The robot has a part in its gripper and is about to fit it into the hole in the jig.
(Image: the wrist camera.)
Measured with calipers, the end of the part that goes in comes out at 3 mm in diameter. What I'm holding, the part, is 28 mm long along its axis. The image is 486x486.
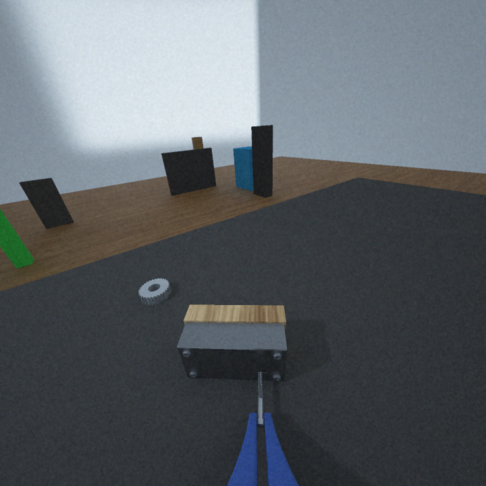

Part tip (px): [260, 373]
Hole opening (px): [264, 371]
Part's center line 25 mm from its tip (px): [260, 420]
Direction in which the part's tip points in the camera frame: [0.07, -0.49, 0.87]

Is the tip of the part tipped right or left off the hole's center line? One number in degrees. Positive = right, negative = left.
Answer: 0

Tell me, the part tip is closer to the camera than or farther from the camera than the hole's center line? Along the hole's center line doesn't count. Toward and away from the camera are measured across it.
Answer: Farther
